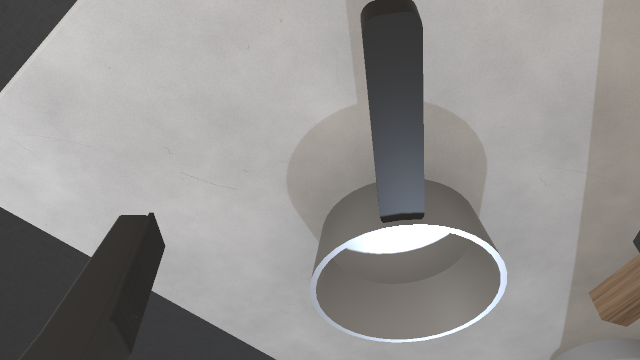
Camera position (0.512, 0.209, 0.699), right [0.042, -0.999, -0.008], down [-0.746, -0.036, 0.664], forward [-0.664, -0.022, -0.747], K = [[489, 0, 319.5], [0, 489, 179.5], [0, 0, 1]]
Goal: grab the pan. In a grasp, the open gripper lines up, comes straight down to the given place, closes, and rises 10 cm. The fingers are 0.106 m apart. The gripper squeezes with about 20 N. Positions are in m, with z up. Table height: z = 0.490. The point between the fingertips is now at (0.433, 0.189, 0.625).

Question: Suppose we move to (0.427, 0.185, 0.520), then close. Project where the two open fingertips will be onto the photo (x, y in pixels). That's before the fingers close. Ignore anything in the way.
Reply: (241, 43) and (514, 38)

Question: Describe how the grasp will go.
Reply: It swings in the fingers, since they grip too far from its center of mass.

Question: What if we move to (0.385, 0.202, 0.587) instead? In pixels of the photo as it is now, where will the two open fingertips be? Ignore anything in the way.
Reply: (175, 242) and (485, 239)

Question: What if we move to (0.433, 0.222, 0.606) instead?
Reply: (47, 170) and (475, 165)

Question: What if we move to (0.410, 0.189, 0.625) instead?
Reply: (176, 291) and (597, 288)

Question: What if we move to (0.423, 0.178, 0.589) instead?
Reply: (235, 163) and (603, 158)
